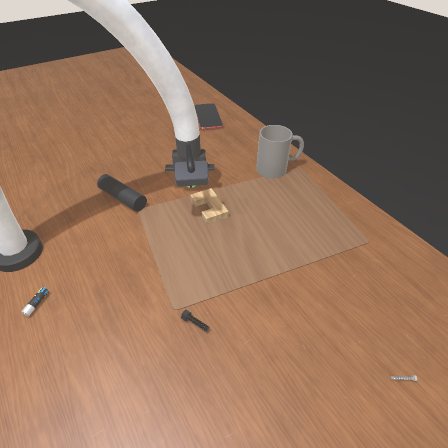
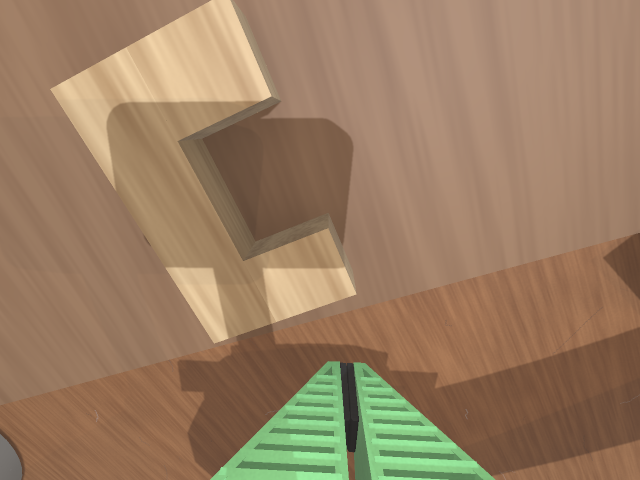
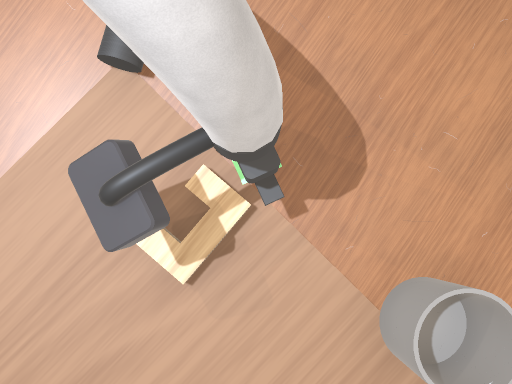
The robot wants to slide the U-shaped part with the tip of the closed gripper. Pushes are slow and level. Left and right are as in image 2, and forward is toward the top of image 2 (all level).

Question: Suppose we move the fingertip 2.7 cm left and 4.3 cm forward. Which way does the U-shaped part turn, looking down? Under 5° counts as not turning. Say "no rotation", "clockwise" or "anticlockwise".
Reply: no rotation
